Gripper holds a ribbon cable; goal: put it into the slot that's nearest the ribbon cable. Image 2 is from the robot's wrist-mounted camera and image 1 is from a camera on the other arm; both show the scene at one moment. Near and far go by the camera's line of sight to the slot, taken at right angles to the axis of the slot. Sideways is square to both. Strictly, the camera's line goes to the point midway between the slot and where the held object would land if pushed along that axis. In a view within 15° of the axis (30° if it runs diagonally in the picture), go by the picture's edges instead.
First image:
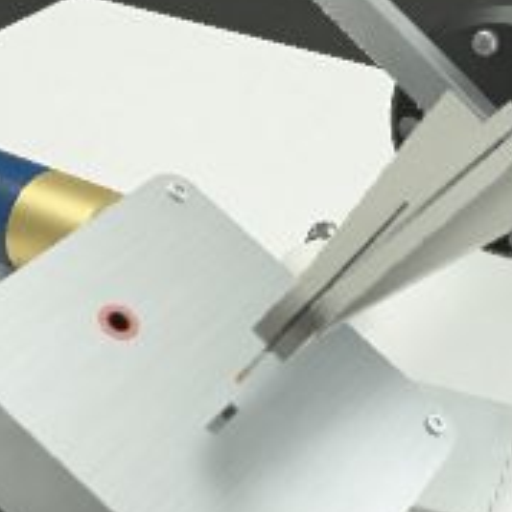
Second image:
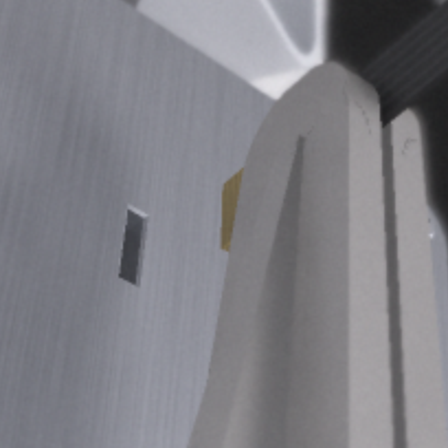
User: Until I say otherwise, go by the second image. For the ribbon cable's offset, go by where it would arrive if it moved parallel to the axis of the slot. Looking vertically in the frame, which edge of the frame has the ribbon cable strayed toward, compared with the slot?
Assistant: The bottom edge
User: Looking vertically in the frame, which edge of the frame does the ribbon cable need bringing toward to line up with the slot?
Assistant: The top edge
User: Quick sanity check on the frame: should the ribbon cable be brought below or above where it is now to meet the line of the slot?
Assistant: Above
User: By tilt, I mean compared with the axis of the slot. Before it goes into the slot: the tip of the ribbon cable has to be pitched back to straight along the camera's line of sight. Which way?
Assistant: Toward the lens
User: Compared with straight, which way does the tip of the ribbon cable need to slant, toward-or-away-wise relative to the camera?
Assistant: Toward the camera
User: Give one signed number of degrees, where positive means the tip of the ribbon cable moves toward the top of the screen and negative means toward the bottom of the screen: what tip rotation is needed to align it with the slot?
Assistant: 2
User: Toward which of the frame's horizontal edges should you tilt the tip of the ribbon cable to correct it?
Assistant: Toward the top edge
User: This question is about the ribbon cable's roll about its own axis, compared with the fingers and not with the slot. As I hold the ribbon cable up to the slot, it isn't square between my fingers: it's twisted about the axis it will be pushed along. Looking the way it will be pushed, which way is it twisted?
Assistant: Counterclockwise
